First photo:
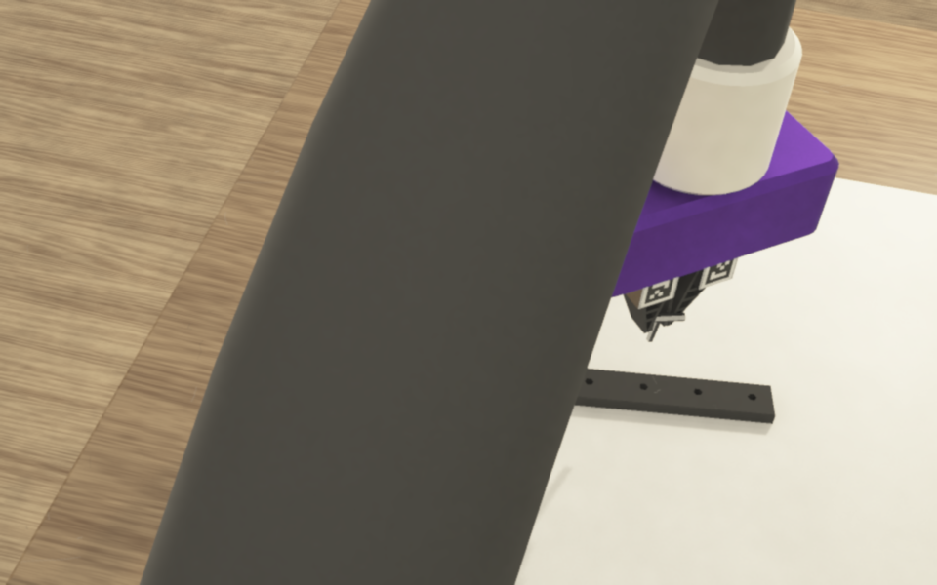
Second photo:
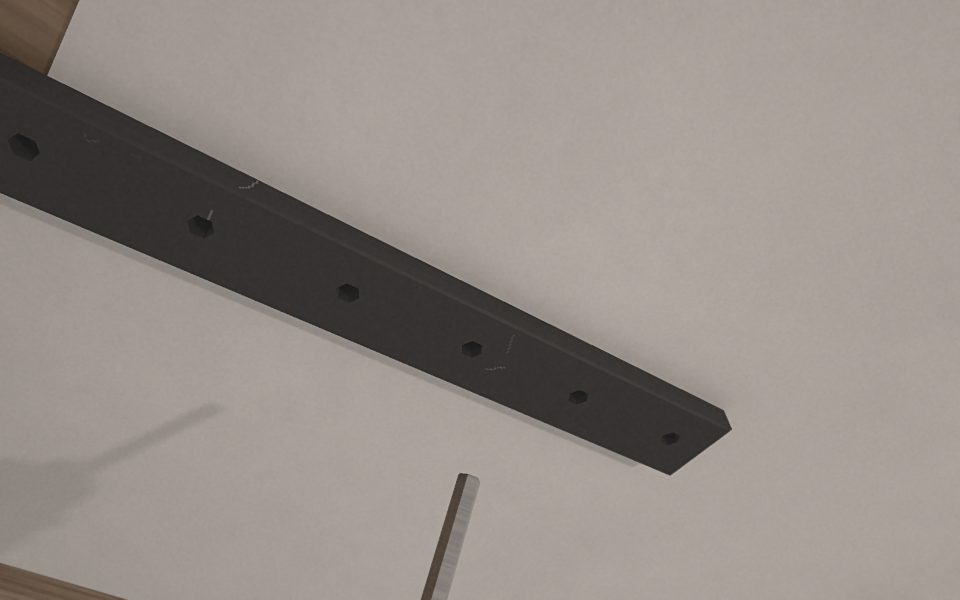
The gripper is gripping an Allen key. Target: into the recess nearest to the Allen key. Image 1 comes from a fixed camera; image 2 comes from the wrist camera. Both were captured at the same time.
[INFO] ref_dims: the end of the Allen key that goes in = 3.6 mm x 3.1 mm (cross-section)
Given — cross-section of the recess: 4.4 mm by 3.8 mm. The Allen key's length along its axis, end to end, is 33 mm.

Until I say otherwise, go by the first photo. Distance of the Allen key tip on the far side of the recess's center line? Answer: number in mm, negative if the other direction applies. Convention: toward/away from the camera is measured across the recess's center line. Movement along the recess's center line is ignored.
1.2

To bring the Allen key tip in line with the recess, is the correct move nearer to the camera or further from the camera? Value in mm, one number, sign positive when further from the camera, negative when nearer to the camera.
-1.2

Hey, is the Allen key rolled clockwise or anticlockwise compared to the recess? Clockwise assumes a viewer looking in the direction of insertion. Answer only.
Anticlockwise

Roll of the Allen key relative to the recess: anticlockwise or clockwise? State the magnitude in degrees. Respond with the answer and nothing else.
7° anticlockwise

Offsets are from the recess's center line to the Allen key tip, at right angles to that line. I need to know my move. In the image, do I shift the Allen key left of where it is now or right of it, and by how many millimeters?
Right of it, 2.4 mm

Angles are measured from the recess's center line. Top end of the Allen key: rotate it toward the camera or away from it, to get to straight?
Away
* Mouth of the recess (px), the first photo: [643, 386]
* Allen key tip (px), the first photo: [649, 338]
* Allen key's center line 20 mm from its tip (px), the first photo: [655, 325]
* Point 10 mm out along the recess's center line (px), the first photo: [647, 372]
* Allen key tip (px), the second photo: [469, 476]
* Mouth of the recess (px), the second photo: [471, 349]
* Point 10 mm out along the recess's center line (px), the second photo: [473, 388]
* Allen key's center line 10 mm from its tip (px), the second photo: [449, 546]
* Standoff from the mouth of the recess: 29.9 mm
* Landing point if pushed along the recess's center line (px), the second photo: [467, 339]
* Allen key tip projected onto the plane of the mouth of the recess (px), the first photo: [638, 383]

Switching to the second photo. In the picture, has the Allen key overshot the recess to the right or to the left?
It has overshot to the left.

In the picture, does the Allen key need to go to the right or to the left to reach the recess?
It needs to go to the right.

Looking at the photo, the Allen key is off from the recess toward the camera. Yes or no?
Yes

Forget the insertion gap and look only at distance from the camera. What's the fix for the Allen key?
Move it away from the camera.
